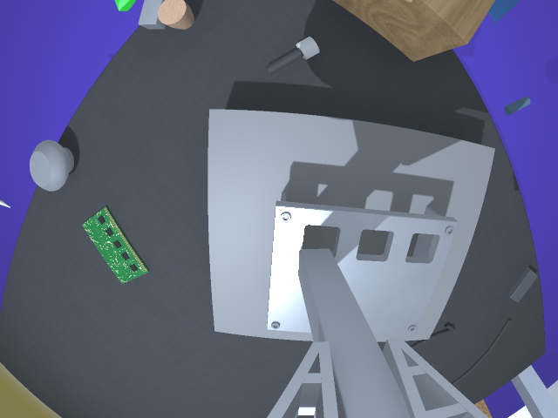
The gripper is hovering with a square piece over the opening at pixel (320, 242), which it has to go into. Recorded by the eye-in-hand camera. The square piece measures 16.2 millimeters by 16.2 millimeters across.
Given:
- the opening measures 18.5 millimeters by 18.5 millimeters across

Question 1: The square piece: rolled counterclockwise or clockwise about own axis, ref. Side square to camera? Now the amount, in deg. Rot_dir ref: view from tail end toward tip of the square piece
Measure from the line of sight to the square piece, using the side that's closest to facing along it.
Clockwise, 21°

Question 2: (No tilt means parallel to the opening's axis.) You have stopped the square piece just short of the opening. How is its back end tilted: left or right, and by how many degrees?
Right, 7°

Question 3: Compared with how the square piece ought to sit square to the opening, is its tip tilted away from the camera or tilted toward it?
Away from the camera

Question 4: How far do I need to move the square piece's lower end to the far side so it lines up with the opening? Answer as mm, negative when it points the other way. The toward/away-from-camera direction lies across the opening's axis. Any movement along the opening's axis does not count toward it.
-10

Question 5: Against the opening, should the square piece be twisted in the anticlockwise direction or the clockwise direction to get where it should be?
clockwise
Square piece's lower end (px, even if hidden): (313, 262)
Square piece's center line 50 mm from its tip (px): (335, 323)
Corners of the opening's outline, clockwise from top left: (304, 224), (341, 227), (335, 258), (300, 256)
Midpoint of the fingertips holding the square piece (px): (353, 359)
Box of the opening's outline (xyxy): [300, 224, 341, 258]
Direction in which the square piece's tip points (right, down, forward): [-0.06, -0.29, 0.96]
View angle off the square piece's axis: 30°
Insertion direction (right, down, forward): [0.05, -0.34, 0.94]
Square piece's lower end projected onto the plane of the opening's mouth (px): (313, 260)
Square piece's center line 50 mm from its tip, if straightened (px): (321, 329)
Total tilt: 7°
